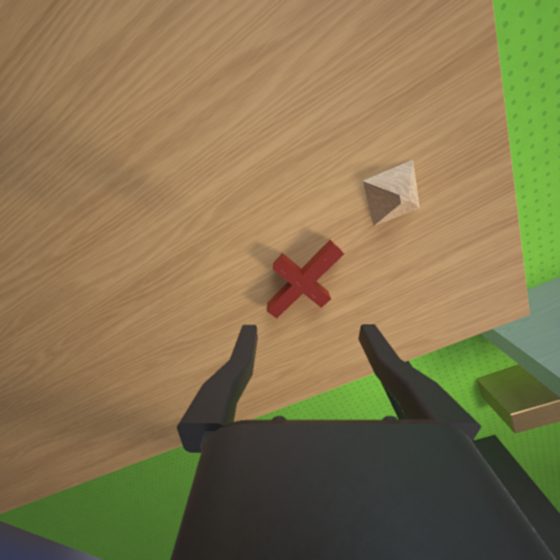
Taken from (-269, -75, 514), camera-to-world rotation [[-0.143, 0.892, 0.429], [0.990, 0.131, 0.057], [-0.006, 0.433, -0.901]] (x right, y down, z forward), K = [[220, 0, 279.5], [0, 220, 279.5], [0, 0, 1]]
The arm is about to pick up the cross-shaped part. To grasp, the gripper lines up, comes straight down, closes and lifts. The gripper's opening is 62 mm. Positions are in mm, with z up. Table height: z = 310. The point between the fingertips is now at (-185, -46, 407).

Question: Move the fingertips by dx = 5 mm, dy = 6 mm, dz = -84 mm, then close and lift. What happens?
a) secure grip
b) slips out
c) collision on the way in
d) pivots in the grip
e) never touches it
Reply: a
